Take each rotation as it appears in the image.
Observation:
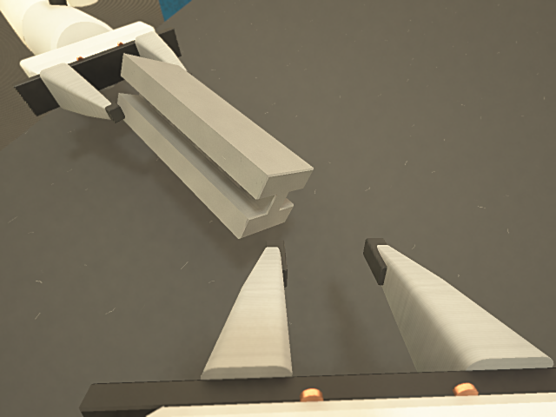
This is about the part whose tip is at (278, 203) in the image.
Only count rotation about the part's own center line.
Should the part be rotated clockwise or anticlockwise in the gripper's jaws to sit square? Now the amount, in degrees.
anticlockwise, 30°

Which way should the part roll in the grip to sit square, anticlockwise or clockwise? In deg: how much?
anticlockwise, 30°
